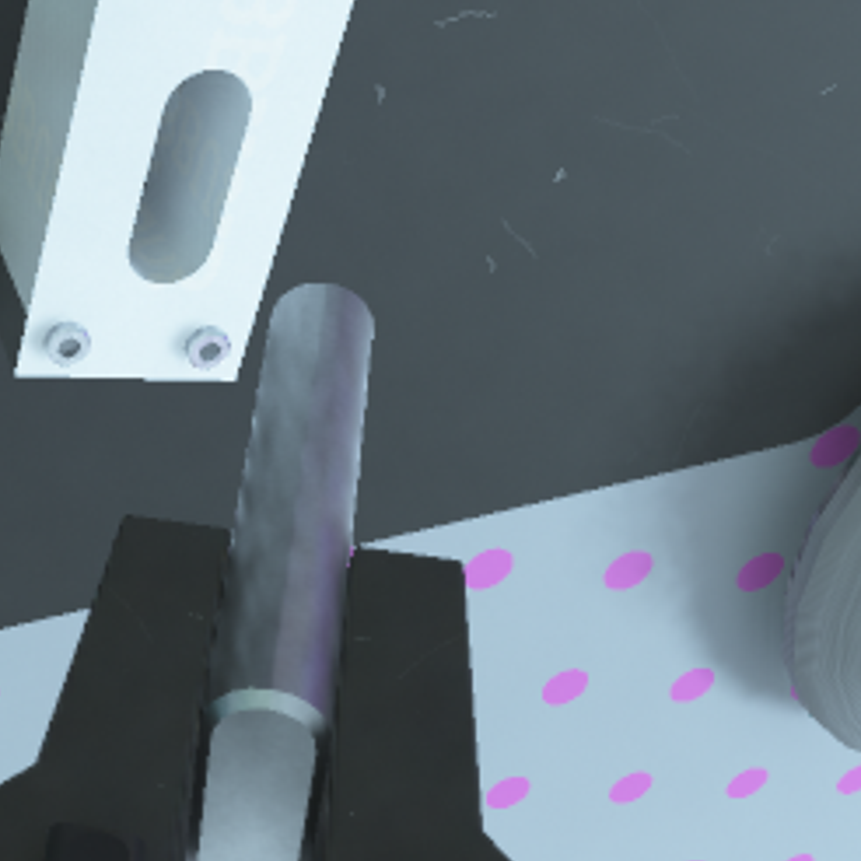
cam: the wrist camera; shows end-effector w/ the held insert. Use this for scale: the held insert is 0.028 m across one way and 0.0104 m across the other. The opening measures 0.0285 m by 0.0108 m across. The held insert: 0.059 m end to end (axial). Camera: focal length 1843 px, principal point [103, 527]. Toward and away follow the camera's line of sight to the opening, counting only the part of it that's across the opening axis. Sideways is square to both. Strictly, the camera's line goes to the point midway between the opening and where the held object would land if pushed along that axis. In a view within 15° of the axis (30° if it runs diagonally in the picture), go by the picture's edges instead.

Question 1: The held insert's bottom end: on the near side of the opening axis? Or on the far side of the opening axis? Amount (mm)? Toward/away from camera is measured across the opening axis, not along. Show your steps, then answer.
Tip at [312, 389], opening at [188, 181]
Gap along the axis ≈ 36.1 mm
Pushed straight in, it lands at [208, 211]
Its miss has a component of 36.3 px to the far side
Scale that way ≈ 6.91 px/mm
Offset = 36.3 / 6.91 = 5.3 mm
Answer: far side, 5.3 mm
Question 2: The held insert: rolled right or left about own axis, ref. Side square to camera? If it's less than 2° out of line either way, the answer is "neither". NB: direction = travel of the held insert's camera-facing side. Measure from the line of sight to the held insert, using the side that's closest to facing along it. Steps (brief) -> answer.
Across its tip, its midline runs from [273, 384] to [351, 394]
Square to the camera, that would run from [273, 384] to [351, 394]
So it's rolled about 0°
Answer: neither
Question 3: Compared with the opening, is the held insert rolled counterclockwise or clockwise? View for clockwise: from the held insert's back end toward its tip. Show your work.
Across its tip, its midline runs from [273, 384] to [351, 394]
Matched to the opening, that would run from [274, 378] to [350, 400]
So it's rolled about 11° counterclockwise
Answer: counterclockwise
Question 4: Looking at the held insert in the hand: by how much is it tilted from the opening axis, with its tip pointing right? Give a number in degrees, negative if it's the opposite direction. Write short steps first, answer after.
Tip at [312, 389]
50 mm back along its center line: [264, 736]
If it were straight, that would be at [513, 733]
The difference has a component of 213.8 px left
At about 11.78 px/mm, that's 213.8 / 11.78 = 18.1 mm
Its back end leans asin(18.1 / 50) = 21° that way, so its tip points right
Answer: 21
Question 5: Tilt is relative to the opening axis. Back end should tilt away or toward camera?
away
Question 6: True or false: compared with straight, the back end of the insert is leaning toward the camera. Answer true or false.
true
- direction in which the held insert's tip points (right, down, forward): [0.17, -0.64, 0.75]
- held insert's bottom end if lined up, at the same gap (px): [292, 358]
